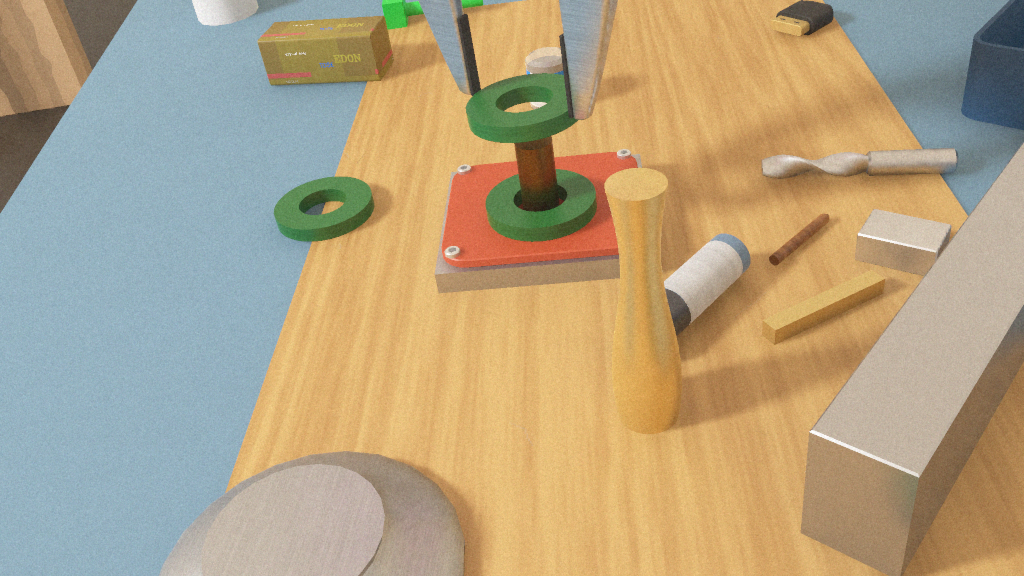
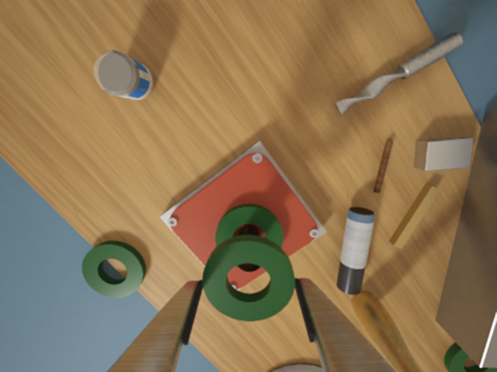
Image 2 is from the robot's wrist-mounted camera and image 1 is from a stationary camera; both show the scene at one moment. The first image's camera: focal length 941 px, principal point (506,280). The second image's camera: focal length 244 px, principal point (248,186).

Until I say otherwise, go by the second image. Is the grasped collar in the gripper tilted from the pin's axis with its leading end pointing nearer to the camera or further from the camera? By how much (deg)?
nearer, 1°
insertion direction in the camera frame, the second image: [0.00, -0.24, 0.97]
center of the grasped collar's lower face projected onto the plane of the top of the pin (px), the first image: (530,141)
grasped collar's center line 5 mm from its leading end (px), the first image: (524,103)
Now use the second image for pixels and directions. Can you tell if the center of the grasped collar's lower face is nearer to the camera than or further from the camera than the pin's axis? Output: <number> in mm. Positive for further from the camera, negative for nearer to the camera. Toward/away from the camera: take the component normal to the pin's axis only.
1.4
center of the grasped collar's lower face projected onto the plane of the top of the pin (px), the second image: (248,262)
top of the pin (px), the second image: (249,260)
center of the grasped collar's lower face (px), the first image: (526,114)
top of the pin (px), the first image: (533,140)
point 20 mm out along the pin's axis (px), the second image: (249,281)
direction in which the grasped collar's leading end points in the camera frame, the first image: [0.17, 0.80, 0.57]
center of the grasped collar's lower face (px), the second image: (248,274)
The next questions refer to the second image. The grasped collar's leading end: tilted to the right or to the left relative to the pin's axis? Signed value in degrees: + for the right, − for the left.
2
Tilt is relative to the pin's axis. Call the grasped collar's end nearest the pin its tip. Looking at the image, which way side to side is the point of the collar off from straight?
Right
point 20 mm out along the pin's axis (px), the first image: (527,96)
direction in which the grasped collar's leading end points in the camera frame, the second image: [0.04, -0.26, 0.97]
